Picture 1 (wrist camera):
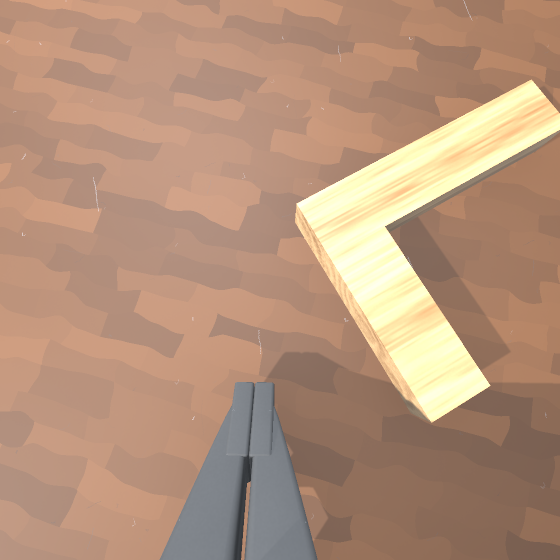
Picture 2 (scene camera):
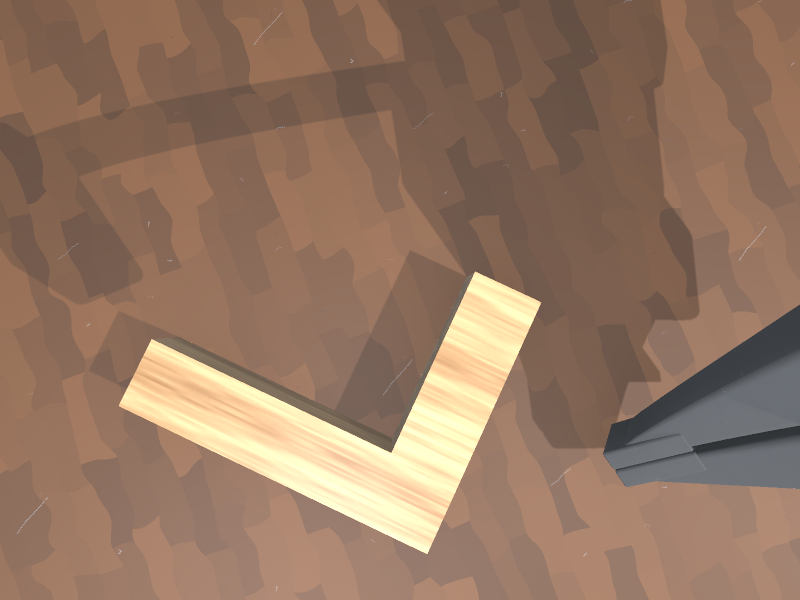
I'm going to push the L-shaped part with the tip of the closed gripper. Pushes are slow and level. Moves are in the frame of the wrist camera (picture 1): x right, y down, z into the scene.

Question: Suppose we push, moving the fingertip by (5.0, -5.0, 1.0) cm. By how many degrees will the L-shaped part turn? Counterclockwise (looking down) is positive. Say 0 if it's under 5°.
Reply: 0
